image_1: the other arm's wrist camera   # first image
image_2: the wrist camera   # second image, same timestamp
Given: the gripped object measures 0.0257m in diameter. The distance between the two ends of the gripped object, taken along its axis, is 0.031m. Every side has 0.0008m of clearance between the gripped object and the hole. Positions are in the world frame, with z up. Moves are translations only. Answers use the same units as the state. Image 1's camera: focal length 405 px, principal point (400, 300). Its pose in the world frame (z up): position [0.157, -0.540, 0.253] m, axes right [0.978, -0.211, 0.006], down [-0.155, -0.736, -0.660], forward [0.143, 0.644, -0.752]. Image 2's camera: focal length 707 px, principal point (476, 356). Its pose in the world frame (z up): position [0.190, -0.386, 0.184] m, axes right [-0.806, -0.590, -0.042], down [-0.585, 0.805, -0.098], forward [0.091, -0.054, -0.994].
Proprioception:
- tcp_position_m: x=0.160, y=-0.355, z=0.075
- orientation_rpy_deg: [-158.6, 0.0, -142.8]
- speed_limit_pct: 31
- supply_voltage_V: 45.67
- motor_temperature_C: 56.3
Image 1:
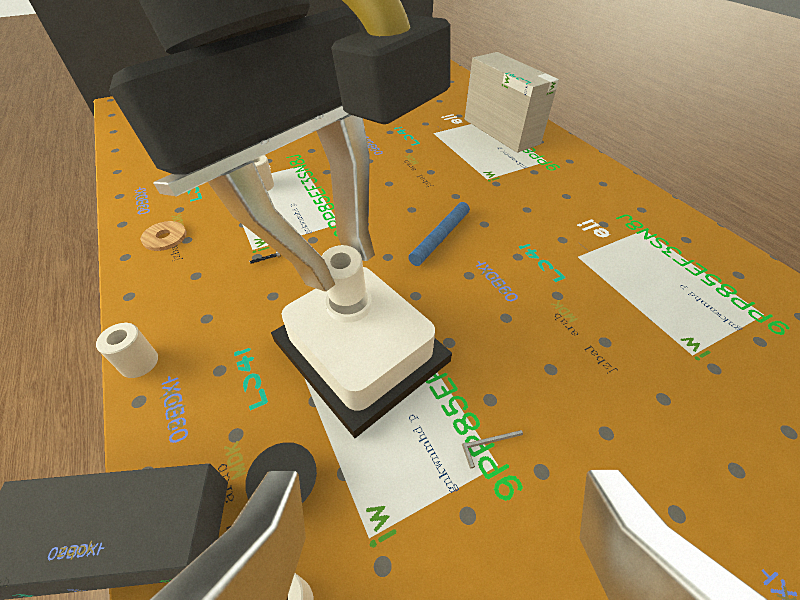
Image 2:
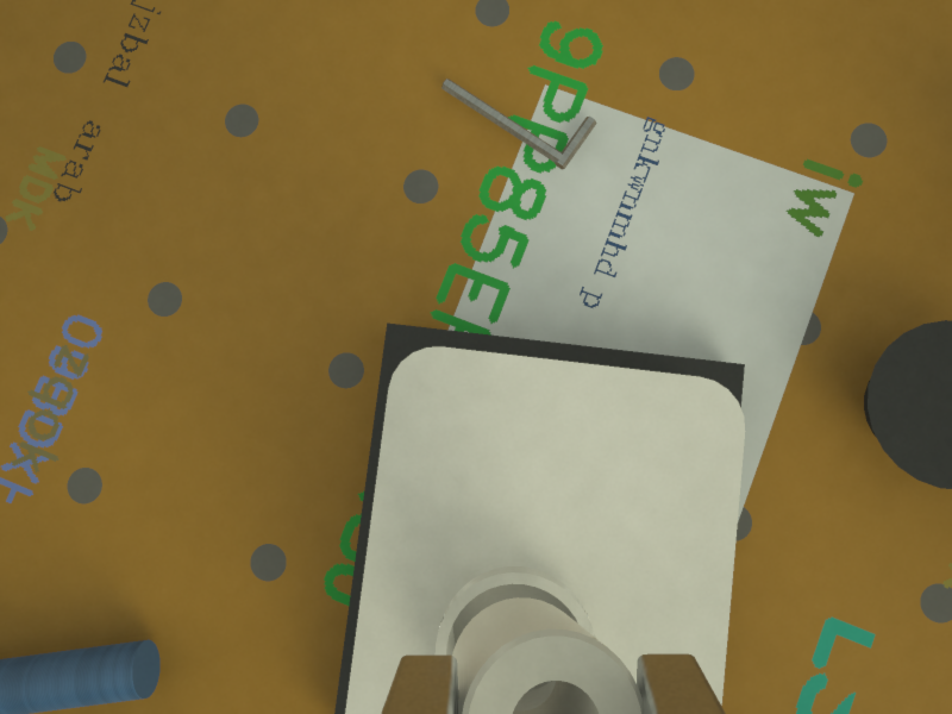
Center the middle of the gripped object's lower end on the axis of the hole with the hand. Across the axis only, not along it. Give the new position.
x=0.160, y=-0.354, z=0.075
